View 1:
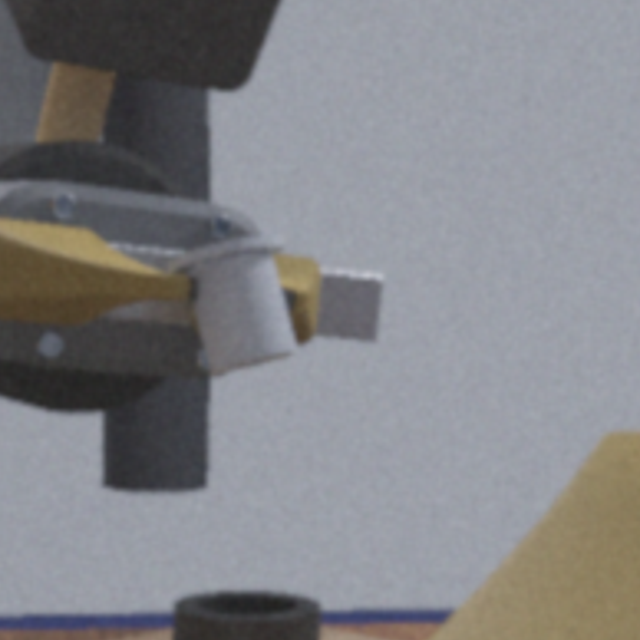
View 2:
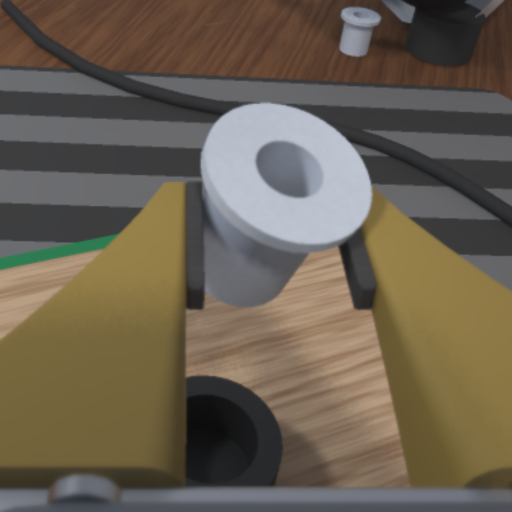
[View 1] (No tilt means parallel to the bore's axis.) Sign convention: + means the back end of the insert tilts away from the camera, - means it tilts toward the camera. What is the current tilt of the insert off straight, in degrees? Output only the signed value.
+9

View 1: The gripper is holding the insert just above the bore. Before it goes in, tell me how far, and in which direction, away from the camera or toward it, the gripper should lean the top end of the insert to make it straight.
9 degrees, toward the camera

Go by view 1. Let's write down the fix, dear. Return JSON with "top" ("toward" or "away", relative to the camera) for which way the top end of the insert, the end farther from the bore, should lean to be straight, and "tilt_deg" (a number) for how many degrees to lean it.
{"top": "toward", "tilt_deg": 9}

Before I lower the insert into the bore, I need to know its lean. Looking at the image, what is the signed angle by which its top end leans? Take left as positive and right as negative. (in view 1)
16°

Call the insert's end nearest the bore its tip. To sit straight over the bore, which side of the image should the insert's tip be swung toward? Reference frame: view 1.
Left
